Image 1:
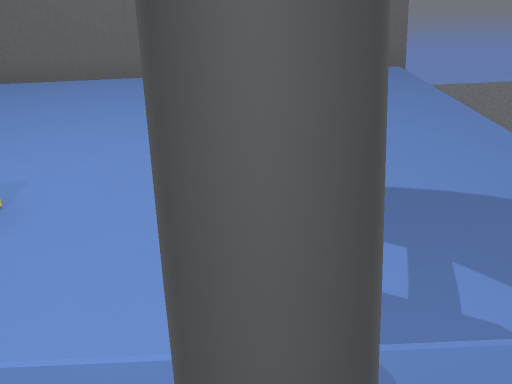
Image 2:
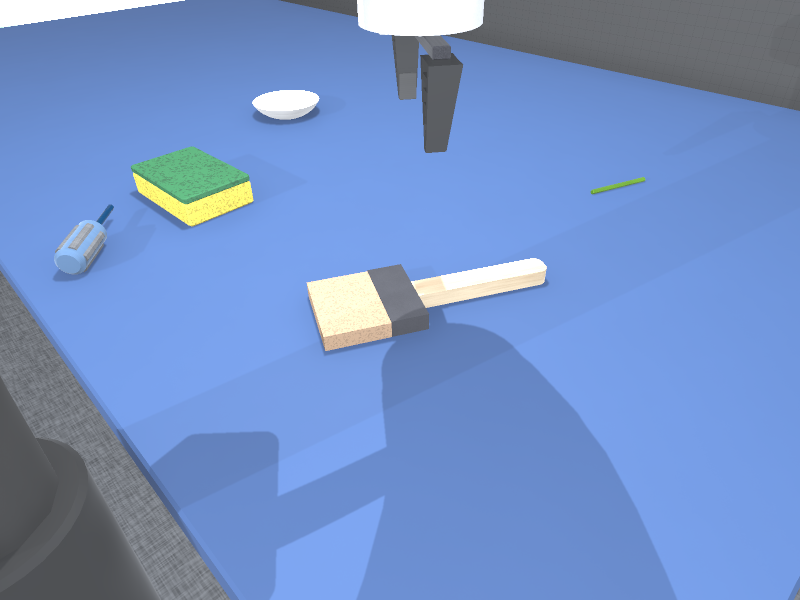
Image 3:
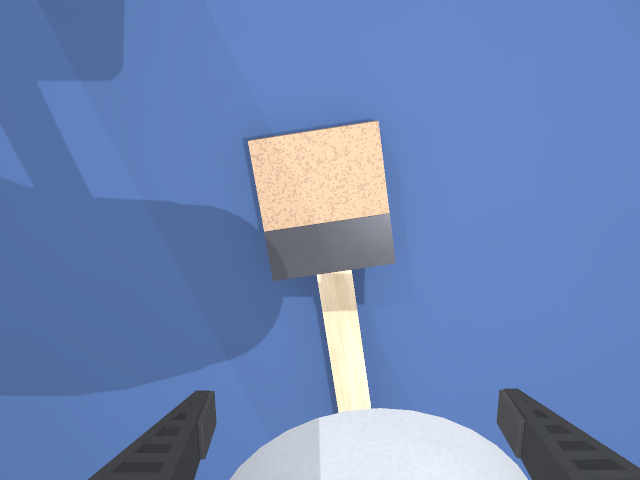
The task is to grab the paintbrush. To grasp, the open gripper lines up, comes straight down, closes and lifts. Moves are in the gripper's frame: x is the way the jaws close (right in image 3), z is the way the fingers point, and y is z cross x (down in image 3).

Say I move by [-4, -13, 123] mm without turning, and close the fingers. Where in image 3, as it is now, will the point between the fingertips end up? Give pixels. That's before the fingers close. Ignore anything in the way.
[332, 251]

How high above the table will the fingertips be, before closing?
7 mm

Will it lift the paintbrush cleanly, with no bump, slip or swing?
Yes.
